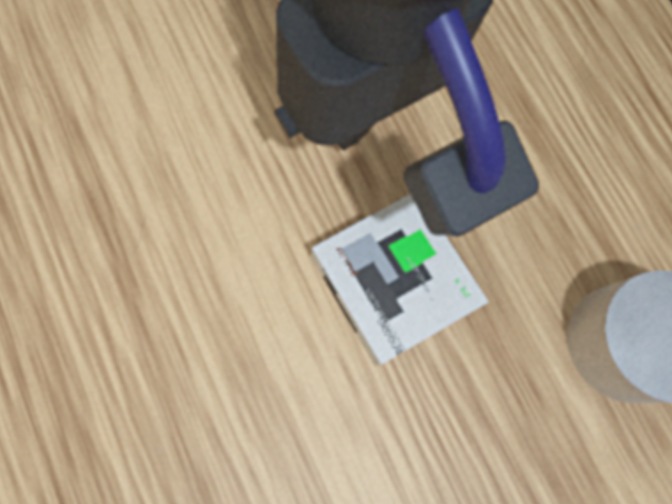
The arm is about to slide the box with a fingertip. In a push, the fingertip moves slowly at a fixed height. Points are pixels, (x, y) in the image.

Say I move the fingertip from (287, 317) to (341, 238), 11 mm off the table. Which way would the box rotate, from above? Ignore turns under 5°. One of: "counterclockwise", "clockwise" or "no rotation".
clockwise

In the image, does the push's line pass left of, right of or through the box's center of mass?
Left of it

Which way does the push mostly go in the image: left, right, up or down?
up
